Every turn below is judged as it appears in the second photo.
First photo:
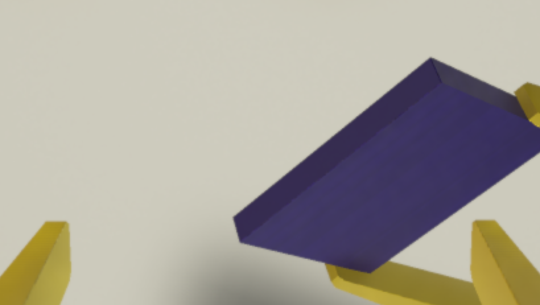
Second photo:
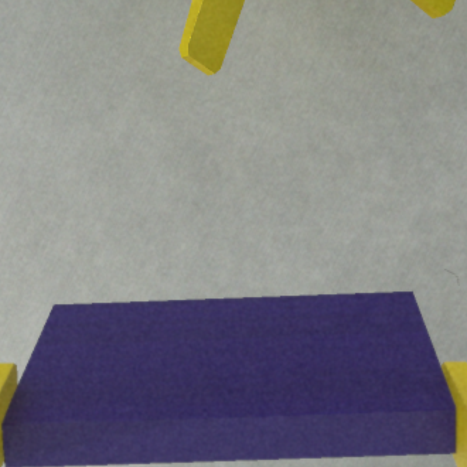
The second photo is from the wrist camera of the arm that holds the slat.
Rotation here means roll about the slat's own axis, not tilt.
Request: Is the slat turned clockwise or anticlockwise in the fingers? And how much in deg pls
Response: 3 degrees anticlockwise
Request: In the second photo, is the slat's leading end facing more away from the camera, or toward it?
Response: Away
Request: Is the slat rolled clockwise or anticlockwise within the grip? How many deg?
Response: 3 degrees anticlockwise
